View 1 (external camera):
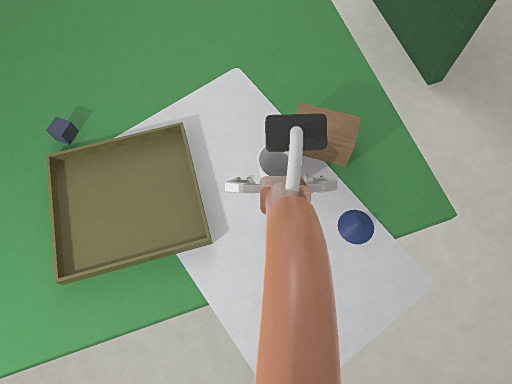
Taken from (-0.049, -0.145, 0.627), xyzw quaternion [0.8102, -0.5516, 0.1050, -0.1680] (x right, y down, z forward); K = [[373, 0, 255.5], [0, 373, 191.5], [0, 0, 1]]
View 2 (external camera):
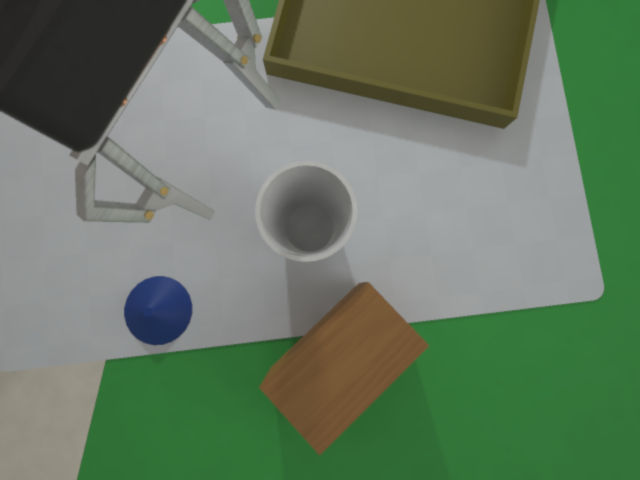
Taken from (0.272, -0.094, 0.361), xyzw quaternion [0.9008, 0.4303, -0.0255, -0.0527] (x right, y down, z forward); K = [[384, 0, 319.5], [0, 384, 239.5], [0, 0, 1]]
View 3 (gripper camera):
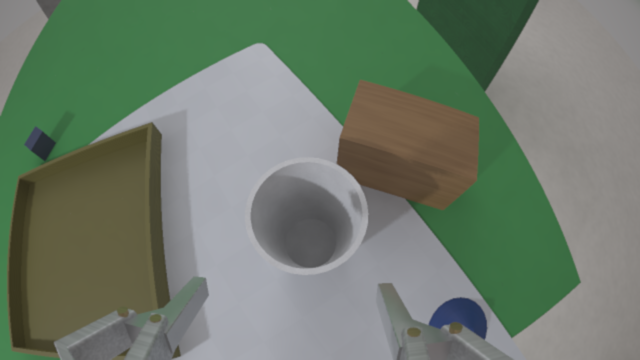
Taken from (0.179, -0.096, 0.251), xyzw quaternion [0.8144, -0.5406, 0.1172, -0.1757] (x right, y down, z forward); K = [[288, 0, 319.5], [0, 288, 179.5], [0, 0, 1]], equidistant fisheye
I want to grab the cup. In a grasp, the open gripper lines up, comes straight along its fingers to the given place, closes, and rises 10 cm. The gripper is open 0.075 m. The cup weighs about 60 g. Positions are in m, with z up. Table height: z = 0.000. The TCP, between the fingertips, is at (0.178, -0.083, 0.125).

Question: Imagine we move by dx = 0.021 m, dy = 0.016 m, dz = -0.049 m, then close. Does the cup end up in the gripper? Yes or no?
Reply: No
